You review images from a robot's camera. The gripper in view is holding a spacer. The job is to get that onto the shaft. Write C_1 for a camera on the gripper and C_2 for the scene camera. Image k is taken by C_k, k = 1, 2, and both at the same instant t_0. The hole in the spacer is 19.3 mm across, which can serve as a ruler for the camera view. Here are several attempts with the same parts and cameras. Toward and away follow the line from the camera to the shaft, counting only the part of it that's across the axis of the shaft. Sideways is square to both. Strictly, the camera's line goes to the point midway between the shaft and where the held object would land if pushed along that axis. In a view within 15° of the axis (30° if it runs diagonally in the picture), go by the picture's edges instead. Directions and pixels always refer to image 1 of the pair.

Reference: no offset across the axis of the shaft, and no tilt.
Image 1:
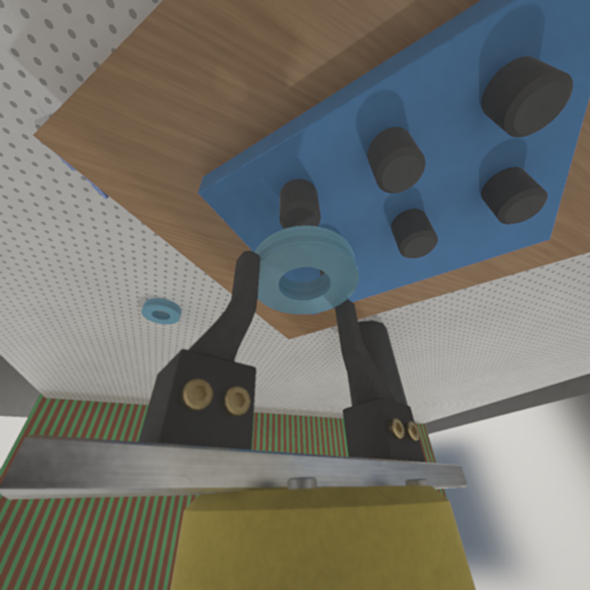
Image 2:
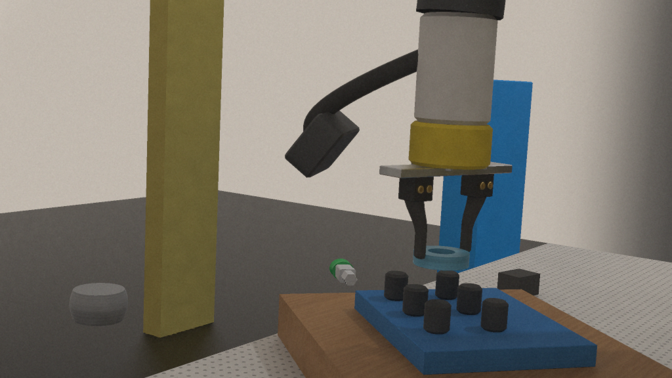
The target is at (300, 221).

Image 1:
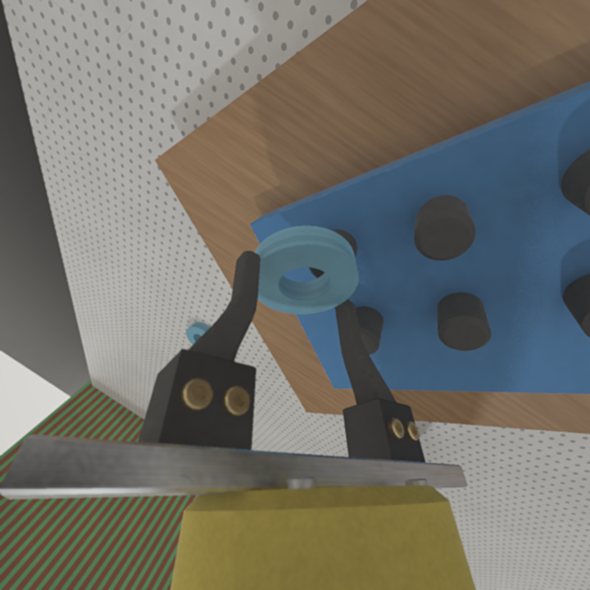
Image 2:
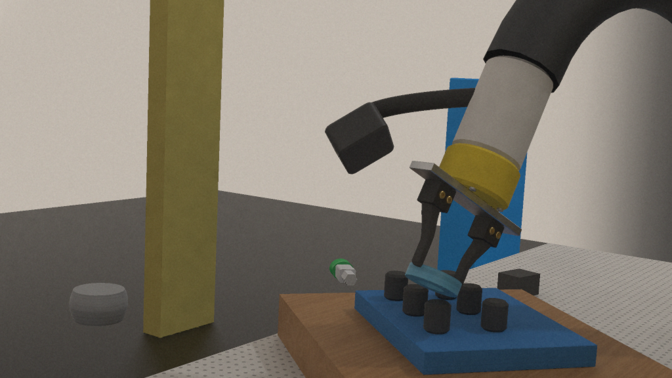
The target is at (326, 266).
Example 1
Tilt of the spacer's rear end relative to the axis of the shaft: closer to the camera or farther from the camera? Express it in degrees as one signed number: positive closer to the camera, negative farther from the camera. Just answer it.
-6

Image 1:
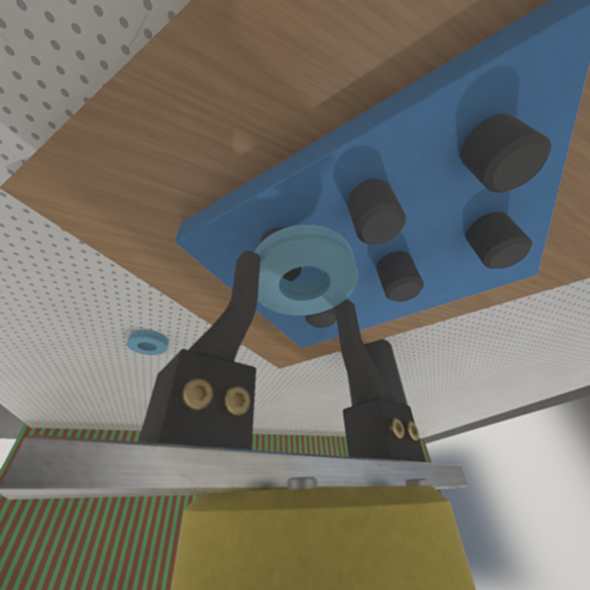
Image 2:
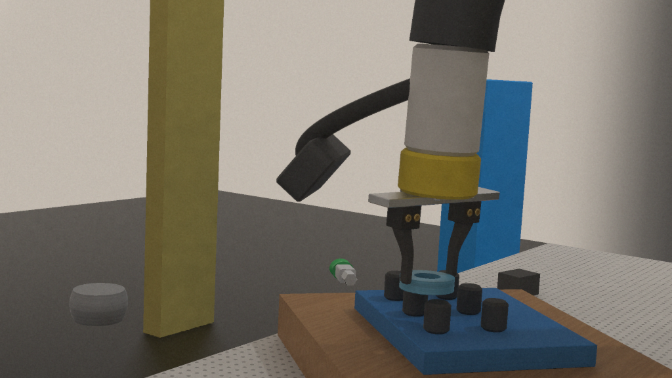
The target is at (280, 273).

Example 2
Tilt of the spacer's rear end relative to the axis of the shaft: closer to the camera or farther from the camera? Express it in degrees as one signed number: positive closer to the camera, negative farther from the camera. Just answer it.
0

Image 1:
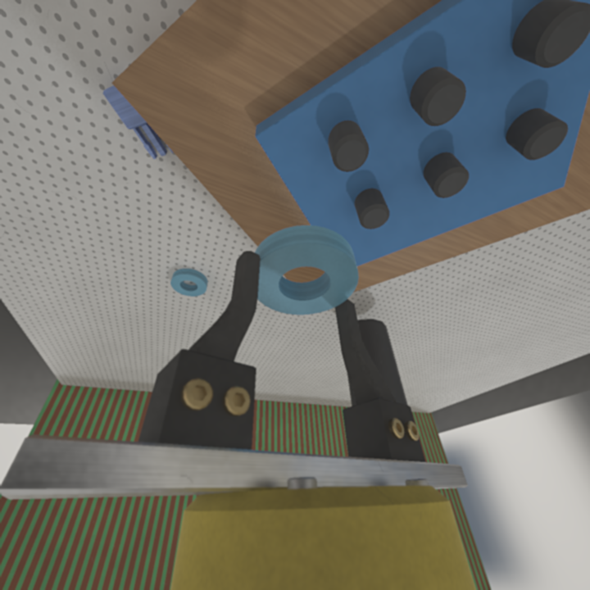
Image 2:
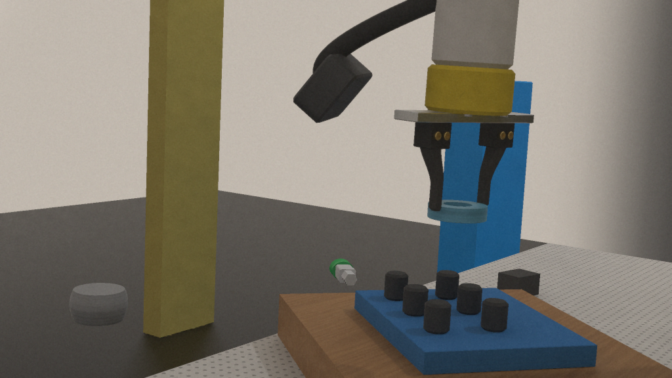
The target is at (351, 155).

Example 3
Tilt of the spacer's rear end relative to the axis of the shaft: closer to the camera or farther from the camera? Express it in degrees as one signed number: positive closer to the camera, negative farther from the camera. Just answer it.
0

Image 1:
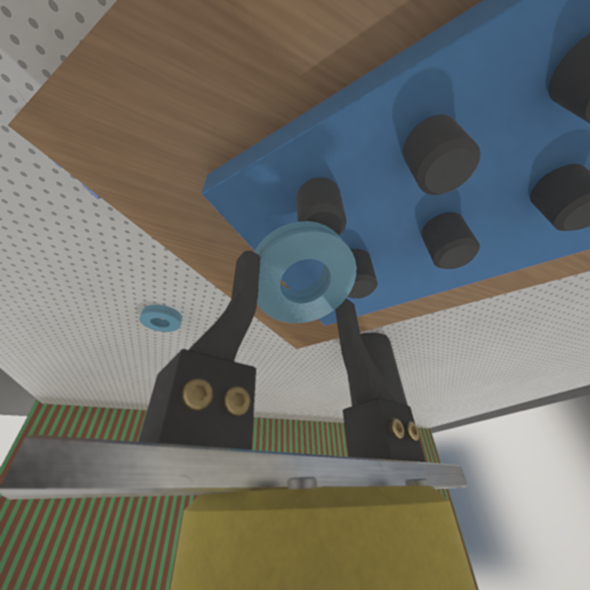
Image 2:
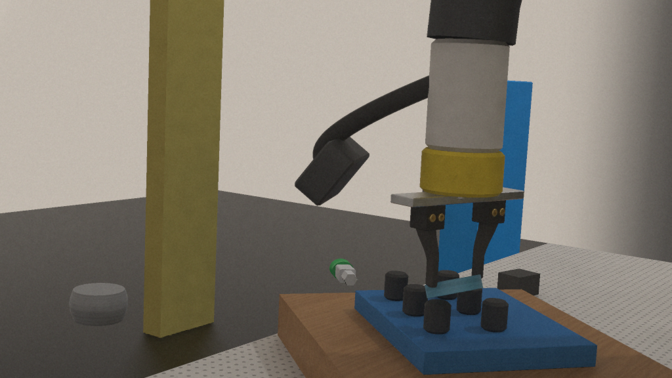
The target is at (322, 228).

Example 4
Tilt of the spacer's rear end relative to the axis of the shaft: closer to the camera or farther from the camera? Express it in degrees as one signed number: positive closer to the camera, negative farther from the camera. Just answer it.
16

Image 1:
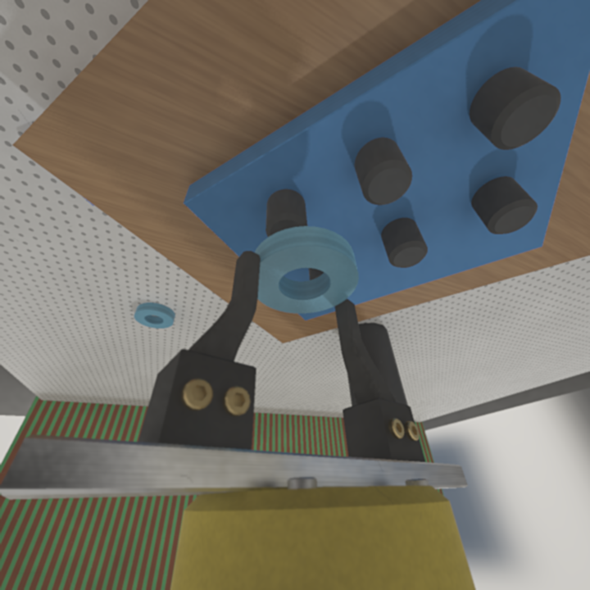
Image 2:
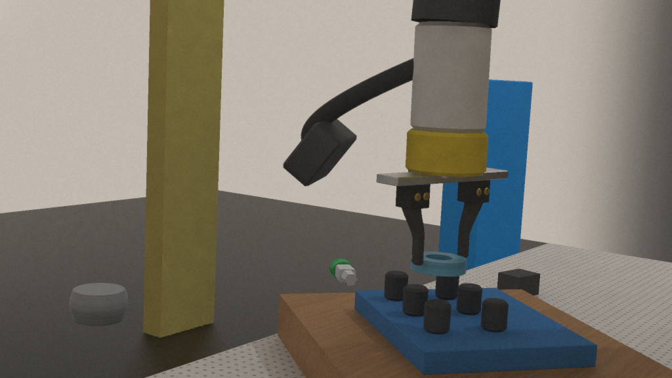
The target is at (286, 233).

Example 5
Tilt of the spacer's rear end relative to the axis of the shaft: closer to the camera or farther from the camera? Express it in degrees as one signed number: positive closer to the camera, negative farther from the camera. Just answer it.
-1
